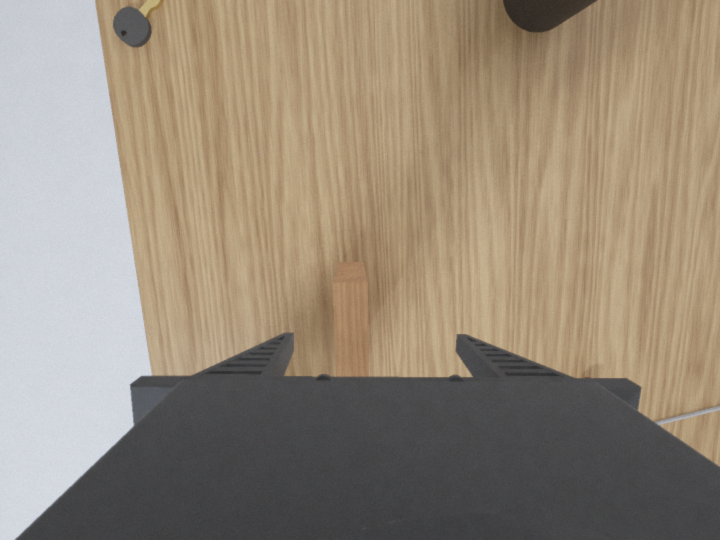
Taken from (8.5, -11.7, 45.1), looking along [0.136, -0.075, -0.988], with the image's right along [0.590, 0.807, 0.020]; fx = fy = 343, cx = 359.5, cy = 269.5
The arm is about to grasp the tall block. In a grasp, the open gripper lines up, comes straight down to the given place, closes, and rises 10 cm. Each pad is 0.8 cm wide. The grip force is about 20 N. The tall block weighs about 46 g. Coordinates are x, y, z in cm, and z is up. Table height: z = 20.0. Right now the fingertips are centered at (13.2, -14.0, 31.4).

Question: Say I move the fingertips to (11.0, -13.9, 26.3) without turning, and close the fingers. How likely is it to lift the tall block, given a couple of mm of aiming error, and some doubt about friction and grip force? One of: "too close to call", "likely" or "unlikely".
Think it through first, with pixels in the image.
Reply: Open fingertips: (287, 276) and (409, 278)
Their height above the table: 6.3 cm
Way in: clear.
The fingers overlap it by 1.8 cm from their tips.
Width at the pads: 1.7 cm
Once gripped, the pads press on it head-on.
Weight: about 46 g
Center of mass: (351, 312), 2.6 cm horizontally from the middle of where it's gripped
The pads can hold that.
Answer: likely

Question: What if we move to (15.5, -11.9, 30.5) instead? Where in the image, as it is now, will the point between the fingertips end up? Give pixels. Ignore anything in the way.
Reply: (441, 347)

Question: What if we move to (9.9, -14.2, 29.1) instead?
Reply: (328, 273)

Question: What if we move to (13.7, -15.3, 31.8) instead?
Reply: (359, 372)

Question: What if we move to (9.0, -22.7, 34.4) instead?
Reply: (98, 425)

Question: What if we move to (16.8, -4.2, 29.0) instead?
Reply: (582, 264)

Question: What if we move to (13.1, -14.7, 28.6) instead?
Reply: (360, 327)

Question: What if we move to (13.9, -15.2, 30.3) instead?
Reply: (362, 358)

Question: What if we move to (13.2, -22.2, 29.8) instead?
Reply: (235, 427)
